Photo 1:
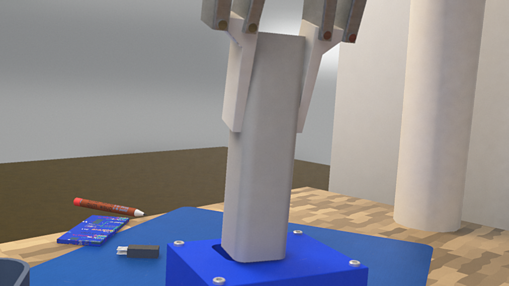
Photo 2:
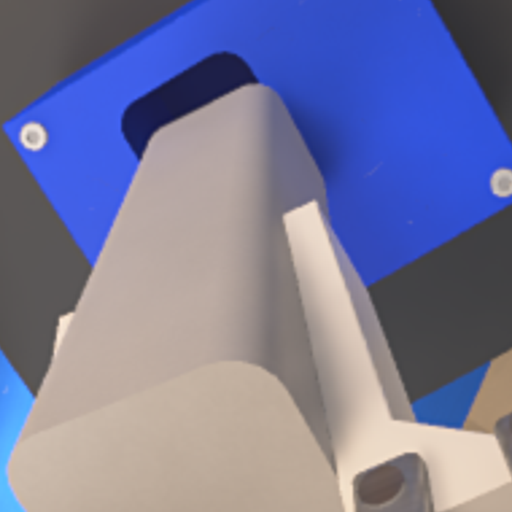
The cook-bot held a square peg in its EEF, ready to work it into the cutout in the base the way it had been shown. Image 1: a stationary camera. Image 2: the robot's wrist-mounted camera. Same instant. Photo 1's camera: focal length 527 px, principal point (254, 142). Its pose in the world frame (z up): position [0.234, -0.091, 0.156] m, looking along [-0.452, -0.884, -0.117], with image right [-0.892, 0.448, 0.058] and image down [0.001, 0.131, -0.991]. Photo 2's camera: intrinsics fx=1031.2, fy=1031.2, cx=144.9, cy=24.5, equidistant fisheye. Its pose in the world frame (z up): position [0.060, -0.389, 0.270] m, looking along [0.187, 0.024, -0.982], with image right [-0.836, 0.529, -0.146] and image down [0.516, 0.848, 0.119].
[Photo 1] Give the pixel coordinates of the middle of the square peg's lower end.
(252, 250)
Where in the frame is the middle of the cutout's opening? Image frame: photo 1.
(243, 250)
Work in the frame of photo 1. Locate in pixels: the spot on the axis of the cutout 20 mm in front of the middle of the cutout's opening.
(245, 217)
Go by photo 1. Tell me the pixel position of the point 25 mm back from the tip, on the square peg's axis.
(256, 208)
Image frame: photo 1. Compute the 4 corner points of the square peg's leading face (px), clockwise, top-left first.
(218, 242), (266, 239), (288, 258), (236, 263)
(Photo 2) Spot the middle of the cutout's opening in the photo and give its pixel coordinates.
(209, 140)
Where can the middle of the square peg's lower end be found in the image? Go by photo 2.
(236, 170)
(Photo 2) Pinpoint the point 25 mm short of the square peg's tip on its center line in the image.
(231, 209)
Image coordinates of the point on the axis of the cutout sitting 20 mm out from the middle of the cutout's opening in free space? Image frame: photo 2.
(200, 163)
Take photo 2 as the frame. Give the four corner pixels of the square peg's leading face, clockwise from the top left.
(137, 139), (268, 73), (334, 200), (206, 261)
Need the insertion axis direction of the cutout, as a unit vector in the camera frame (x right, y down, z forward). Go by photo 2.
[0.15, -0.12, 0.98]
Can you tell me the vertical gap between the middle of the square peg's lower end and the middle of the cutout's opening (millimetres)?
2
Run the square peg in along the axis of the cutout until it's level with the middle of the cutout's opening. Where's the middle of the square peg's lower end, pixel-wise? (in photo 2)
(237, 167)
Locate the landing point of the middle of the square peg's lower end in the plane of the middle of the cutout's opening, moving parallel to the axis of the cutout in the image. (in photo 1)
(252, 254)
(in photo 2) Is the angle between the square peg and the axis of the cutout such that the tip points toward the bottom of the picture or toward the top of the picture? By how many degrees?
2° up
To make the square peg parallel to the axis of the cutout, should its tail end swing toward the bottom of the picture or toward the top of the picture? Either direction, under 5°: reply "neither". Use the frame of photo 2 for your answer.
neither
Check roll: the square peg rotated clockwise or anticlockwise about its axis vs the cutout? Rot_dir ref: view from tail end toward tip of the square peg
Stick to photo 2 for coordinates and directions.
Clockwise
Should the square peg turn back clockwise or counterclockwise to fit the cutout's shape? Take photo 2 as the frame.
counterclockwise
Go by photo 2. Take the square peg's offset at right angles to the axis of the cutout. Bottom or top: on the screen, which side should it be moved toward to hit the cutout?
top
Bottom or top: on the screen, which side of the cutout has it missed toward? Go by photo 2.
bottom
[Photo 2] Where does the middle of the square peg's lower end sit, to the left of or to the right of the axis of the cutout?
Right
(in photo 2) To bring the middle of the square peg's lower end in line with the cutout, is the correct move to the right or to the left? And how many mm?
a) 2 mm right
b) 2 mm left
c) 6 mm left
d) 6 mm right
c
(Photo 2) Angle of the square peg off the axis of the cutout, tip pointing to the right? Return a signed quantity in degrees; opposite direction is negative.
-1
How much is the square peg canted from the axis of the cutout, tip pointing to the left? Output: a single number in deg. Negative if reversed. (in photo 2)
1
